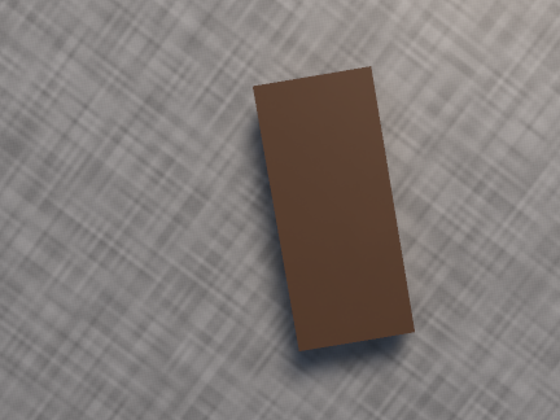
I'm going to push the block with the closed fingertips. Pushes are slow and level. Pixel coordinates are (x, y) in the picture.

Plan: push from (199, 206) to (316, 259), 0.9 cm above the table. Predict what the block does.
It slides, and turns counterclockwise by about 20° (seen from above).
